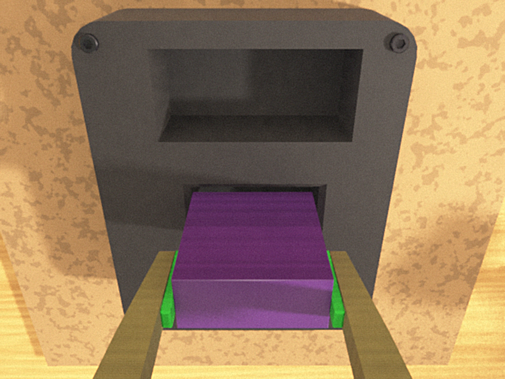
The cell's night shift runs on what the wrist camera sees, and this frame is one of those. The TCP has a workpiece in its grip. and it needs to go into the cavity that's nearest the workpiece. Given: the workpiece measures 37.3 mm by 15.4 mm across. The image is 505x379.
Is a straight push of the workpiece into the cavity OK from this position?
Yes. It's lined up and straight, so guide it straight in.

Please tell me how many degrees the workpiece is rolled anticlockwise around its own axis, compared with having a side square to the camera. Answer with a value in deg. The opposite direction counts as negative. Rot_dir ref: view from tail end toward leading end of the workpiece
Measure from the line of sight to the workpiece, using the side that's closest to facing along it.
0
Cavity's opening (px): [254, 215]
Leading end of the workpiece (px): [252, 212]
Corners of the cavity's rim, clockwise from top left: [189, 189], [320, 189], [315, 238], [193, 239]
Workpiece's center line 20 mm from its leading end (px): [252, 250]
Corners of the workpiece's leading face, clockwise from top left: [193, 191], [311, 191], [308, 232], [196, 232]
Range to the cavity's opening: 13.8 cm
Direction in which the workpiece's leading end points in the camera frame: [0.00, -0.48, 0.88]
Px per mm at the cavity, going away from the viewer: 2.6
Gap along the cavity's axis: 0.3 mm
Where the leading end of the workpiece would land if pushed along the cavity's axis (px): [252, 212]
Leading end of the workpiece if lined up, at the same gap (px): [254, 215]
